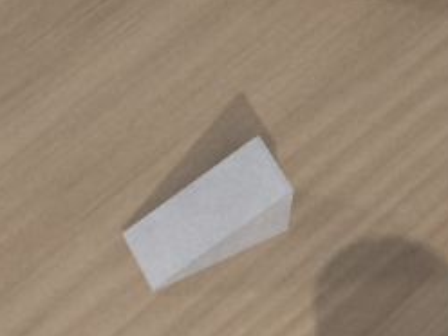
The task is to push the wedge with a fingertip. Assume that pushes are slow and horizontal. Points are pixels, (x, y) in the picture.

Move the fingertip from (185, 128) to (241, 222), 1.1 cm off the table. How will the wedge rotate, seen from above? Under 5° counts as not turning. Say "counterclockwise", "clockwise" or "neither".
clockwise
